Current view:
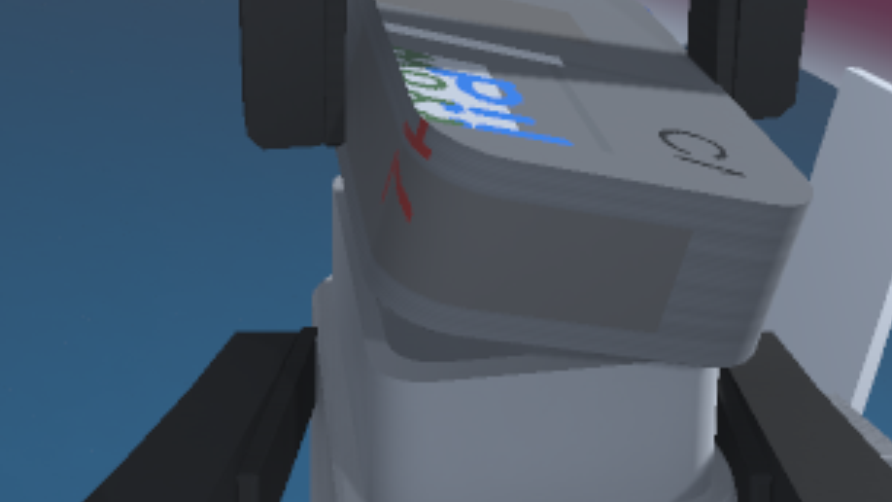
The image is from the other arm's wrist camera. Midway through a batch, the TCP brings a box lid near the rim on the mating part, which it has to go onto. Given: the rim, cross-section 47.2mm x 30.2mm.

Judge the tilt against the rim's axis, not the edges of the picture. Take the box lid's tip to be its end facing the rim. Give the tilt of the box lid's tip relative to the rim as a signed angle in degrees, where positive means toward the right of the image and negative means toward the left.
-15°
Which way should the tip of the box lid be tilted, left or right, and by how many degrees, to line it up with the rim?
Right, 15 degrees
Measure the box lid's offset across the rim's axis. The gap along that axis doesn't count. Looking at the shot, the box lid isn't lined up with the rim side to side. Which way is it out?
Right
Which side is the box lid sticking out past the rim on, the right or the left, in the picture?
right
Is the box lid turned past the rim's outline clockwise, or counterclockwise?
counterclockwise
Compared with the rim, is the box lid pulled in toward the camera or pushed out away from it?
Pulled in
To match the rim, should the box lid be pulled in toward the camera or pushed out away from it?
Pushed out
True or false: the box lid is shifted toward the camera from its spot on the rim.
True
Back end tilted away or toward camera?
toward
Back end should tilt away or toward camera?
away
